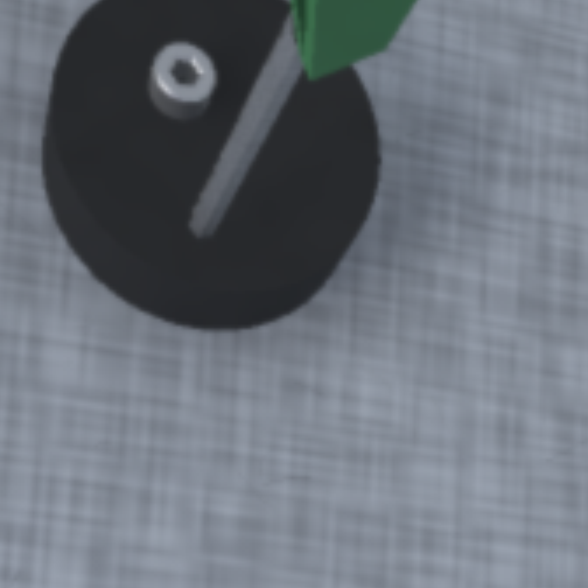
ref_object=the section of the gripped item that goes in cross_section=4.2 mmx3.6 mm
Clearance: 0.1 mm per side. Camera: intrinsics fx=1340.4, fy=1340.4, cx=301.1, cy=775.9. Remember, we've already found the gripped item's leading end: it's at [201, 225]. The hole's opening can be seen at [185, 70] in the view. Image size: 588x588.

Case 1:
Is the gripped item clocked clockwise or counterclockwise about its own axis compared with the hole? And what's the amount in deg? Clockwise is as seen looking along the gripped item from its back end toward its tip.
Can't tell exactly from this view: somewhere between 4 degrees clockwise and 30 degrees counterclockwise. I'd look again from closer, or from another side.

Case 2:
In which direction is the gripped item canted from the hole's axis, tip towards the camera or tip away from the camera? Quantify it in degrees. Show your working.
Tip at [201, 225]
30 mm back along its center line: [252, 126]
If it were straight, that would be at [250, 106]
The difference has a component of 16.9 px towards the camera
At about 6.97 px/mm, that's 16.9 / 6.97 = 2.4 mm
Its back end leans asin(2.4 / 30) = 5° that way, so its tip points away from the camera
Answer: 5 degrees away

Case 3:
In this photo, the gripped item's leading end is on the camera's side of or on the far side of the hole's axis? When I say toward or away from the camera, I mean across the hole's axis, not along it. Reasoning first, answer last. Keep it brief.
Tip at [201, 225], hole at [185, 70]
Gap along the axis ≈ 0.3 mm
Pushed straight in, it lands at [201, 226]
Its miss has a component of 134.6 px towards the camera
Scale that way ≈ 5.98 px/mm
Offset = 134.6 / 5.98 = 22.5 mm
Answer: camera's side

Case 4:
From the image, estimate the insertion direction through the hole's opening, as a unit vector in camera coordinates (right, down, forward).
[-0.28, 0.11, 0.95]

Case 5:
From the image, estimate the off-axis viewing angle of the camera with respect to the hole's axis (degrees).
36

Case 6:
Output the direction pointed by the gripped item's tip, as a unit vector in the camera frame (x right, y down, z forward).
[-0.29, 0.03, 0.96]
